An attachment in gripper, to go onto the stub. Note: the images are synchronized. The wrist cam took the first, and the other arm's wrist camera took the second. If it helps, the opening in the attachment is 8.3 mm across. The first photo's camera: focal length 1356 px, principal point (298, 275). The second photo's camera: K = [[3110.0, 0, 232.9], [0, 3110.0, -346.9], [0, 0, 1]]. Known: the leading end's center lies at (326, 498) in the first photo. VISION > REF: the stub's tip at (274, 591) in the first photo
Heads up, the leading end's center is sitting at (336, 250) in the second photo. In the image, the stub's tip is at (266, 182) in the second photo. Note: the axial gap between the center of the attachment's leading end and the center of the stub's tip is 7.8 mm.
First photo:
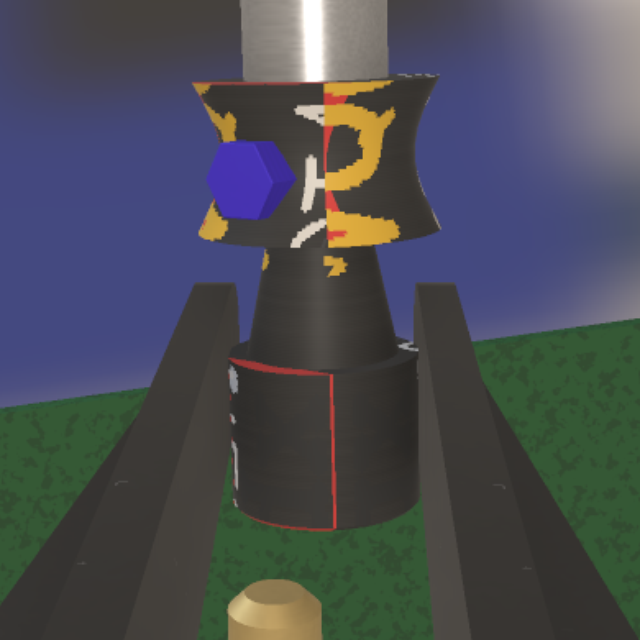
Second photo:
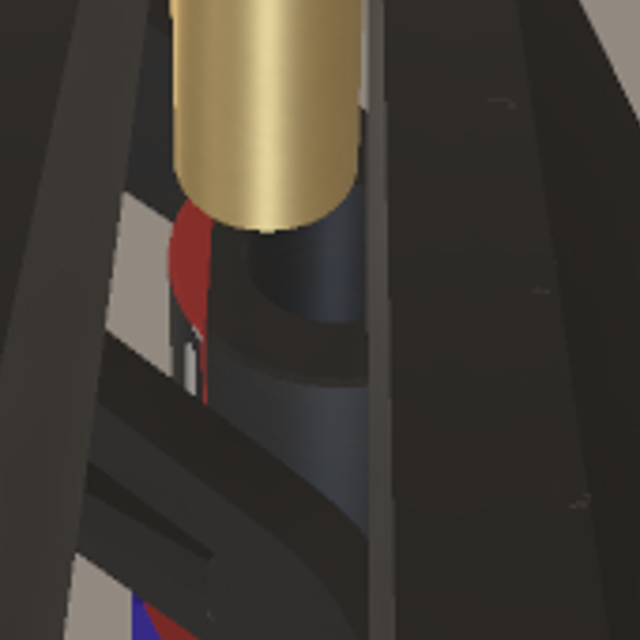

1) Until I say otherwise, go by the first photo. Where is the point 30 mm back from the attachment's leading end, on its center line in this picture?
(316, 124)
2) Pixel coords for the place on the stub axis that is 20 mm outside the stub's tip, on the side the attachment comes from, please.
(271, 353)
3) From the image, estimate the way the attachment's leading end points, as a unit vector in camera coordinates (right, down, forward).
[0.03, 0.98, 0.18]
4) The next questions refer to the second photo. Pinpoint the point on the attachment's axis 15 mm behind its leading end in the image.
(331, 466)
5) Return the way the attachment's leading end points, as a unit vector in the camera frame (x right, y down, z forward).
[-0.01, -0.80, -0.60]
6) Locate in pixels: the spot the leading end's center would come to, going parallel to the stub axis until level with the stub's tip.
(339, 131)
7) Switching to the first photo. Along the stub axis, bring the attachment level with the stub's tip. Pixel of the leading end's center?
(326, 588)
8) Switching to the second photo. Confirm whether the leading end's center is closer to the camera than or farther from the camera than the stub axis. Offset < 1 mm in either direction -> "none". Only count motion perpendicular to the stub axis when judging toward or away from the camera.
farther
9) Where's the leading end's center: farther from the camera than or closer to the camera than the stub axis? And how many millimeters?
farther, 3.0 mm
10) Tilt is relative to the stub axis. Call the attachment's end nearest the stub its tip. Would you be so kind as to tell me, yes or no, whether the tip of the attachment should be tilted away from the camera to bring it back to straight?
No
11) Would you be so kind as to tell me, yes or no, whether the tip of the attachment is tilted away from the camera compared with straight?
Yes
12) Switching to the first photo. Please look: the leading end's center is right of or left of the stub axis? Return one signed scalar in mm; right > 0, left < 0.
4.3
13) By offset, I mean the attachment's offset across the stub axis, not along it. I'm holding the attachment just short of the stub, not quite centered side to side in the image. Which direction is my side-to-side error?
Rightward.
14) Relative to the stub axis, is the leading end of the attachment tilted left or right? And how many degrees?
right, 1°
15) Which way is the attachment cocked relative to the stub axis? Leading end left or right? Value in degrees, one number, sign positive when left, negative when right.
-1
